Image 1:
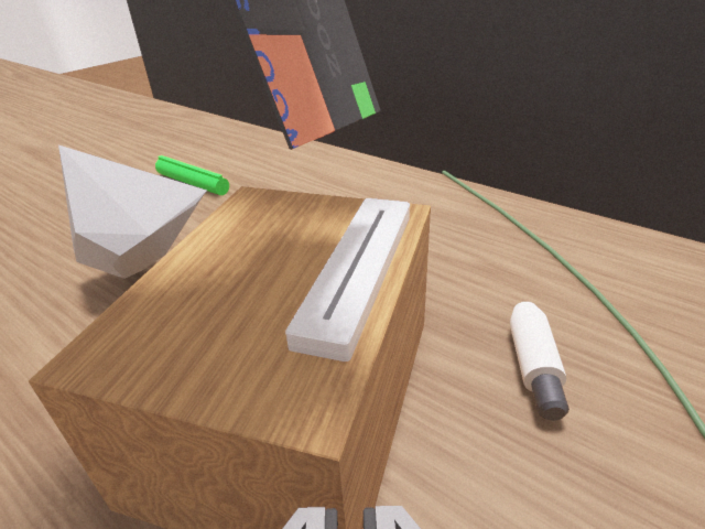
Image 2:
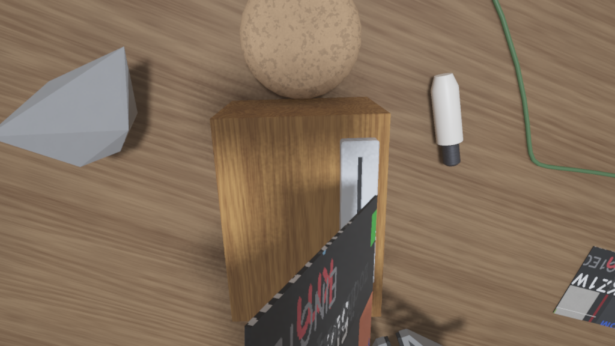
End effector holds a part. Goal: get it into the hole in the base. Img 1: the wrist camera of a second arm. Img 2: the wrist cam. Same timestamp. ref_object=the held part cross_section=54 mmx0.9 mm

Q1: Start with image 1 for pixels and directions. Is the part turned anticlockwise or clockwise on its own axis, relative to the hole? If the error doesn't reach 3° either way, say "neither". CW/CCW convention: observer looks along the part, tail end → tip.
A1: neither
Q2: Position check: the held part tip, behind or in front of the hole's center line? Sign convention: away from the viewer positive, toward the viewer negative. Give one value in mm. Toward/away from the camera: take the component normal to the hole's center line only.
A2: -2.1
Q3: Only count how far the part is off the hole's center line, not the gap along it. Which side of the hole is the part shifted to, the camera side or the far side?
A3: The camera side, 2.1 mm.
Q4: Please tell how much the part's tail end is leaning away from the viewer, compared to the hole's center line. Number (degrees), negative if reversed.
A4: 18
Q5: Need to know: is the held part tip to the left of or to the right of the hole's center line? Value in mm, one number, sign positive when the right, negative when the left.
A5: -1.9
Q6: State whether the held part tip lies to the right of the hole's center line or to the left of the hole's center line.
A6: Left
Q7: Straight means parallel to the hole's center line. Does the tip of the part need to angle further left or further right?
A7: Further left
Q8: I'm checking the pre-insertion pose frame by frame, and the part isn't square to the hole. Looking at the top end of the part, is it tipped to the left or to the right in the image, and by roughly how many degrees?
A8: To the left, about 17°
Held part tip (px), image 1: [344, 126]
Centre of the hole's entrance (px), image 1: [358, 255]
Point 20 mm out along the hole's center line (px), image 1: [355, 190]
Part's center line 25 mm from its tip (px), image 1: [304, 14]
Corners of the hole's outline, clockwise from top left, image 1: [379, 209], [385, 210], [329, 317], [322, 316]
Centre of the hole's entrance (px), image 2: [358, 217]
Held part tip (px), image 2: [372, 271]
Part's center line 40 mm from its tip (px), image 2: [341, 332]
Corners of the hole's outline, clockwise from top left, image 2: [358, 158], [362, 158], [359, 270], [355, 271]
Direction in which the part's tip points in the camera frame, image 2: [0.36, -0.14, 0.92]
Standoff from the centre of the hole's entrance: 37.5 mm
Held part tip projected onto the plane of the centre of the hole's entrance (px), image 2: [356, 223]
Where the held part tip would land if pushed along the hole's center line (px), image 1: [351, 259]
